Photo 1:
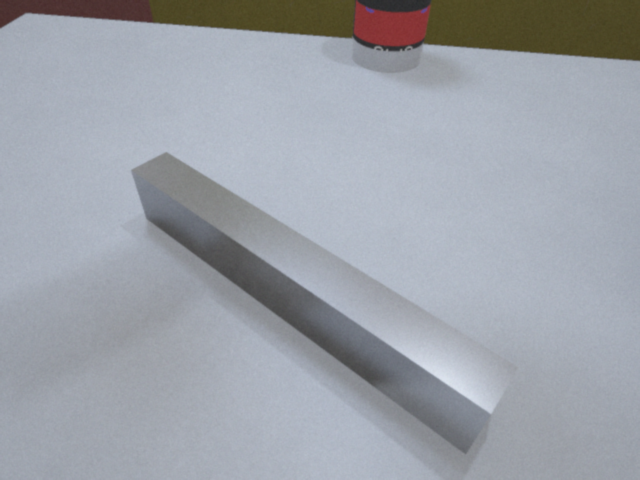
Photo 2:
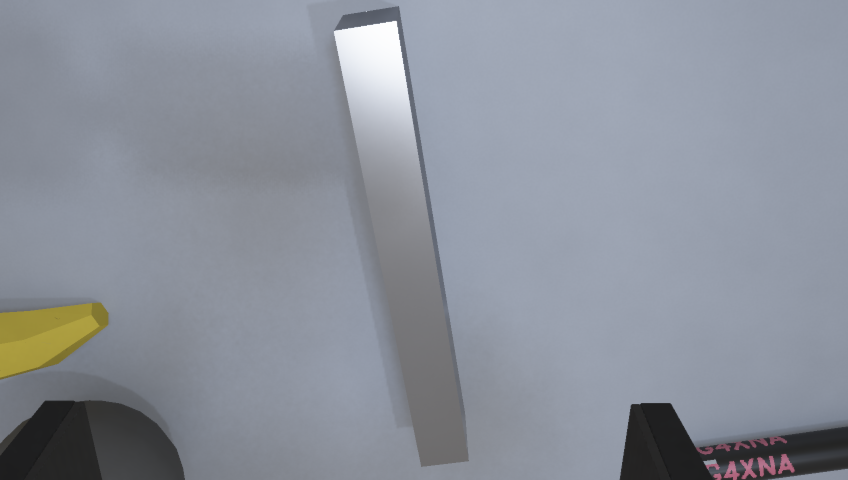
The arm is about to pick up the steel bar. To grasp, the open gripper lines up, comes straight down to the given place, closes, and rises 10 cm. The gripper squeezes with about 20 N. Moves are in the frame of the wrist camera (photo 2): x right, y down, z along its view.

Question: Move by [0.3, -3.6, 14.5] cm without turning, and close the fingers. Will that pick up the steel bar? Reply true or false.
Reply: true
